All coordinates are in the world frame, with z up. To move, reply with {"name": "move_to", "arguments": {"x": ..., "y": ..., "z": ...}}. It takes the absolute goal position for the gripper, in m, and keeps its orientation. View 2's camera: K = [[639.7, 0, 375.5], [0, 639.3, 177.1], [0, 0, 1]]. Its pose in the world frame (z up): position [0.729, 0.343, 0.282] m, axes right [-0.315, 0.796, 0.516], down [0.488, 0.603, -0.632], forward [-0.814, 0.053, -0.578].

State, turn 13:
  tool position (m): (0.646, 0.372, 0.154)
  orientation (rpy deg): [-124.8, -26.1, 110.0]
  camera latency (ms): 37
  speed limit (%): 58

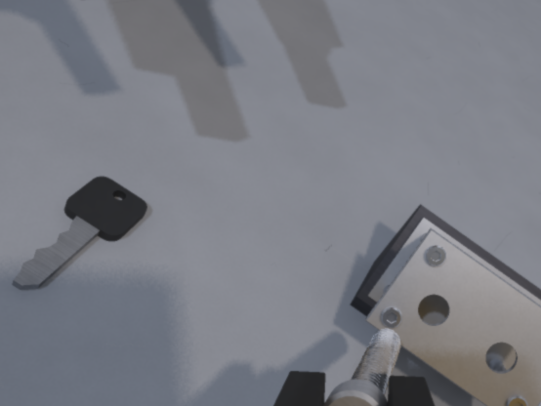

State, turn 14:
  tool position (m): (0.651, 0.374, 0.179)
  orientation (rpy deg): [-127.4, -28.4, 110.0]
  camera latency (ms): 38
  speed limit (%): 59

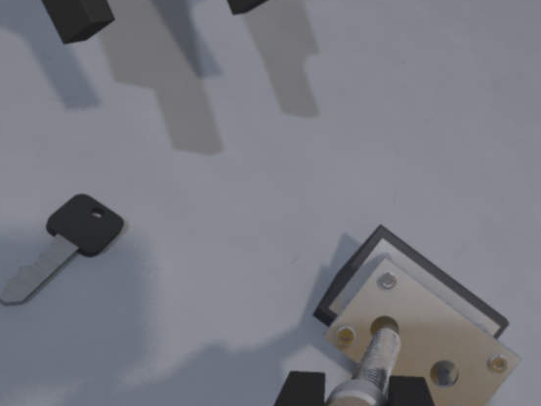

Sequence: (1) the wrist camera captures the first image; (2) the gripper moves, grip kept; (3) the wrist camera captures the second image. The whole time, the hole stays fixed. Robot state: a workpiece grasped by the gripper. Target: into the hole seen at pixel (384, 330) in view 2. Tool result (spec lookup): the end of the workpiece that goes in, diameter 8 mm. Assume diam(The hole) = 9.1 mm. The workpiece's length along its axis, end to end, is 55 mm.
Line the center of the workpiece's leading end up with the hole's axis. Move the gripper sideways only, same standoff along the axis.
{"name": "move_to", "arguments": {"x": 0.654, "y": 0.378, "z": 0.175}}

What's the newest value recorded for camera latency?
38 ms
